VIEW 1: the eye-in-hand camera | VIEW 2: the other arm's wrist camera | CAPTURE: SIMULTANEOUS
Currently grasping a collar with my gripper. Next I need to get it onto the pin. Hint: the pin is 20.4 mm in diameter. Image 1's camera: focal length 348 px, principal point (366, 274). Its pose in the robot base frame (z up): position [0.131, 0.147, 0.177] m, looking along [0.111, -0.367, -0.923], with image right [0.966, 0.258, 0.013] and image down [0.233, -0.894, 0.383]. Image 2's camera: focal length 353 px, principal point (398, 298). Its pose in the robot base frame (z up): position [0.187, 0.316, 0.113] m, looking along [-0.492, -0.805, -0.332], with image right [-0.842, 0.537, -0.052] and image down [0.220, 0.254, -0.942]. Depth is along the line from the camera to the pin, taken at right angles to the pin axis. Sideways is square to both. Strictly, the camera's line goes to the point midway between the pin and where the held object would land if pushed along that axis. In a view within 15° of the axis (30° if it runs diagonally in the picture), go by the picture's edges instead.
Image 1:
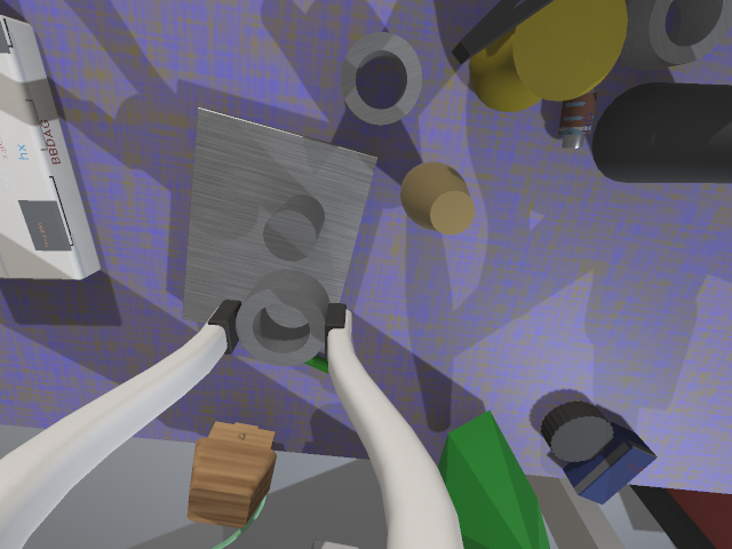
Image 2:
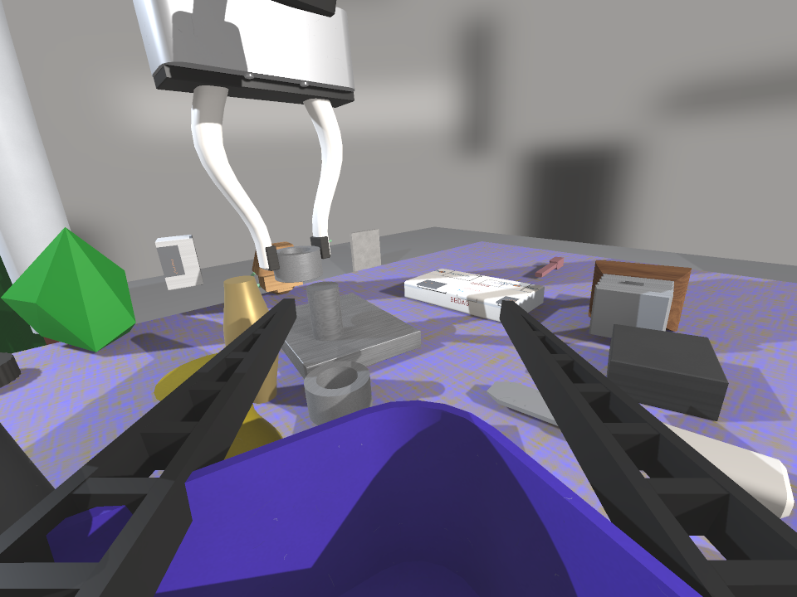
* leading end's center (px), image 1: (290, 306)
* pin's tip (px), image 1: (289, 236)
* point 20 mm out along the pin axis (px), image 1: (278, 253)
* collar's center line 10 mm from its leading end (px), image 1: (285, 318)
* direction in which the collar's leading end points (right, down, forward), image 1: [-0.01, -0.38, 0.92]
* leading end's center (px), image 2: (299, 276)
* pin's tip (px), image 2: (322, 285)
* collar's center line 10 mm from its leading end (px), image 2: (297, 262)
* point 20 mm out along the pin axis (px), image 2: (318, 255)
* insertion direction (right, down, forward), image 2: [0.05, 0.94, 0.33]
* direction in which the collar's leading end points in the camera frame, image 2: [0.05, 0.94, 0.33]
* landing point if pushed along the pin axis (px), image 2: (299, 278)
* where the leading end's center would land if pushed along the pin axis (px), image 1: (291, 303)

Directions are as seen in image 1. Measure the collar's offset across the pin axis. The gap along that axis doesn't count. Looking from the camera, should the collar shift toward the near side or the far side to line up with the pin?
Near side

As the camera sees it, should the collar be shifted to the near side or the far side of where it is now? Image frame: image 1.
the near side

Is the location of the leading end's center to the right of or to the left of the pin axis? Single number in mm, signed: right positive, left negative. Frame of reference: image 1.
12.3

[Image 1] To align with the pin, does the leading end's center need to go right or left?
left

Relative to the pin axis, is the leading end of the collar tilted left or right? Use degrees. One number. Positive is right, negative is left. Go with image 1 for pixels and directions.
0
